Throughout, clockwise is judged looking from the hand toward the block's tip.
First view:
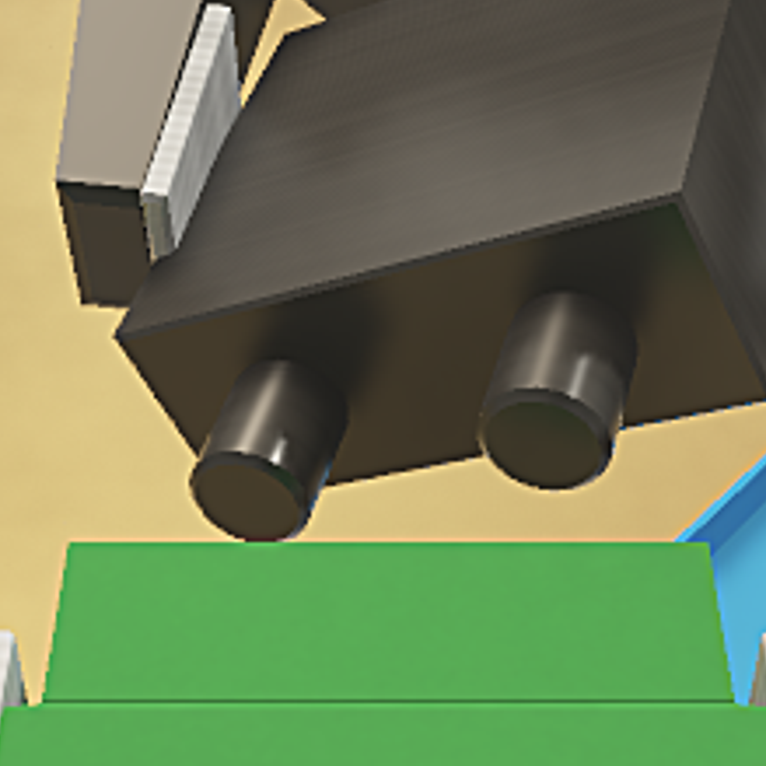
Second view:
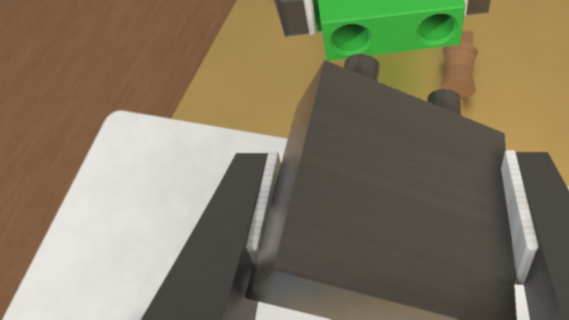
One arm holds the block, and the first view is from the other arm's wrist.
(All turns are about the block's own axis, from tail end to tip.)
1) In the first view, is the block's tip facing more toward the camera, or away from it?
toward
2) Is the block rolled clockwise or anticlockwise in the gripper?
clockwise
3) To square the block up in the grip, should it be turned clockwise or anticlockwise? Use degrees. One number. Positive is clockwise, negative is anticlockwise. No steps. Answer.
-27.3
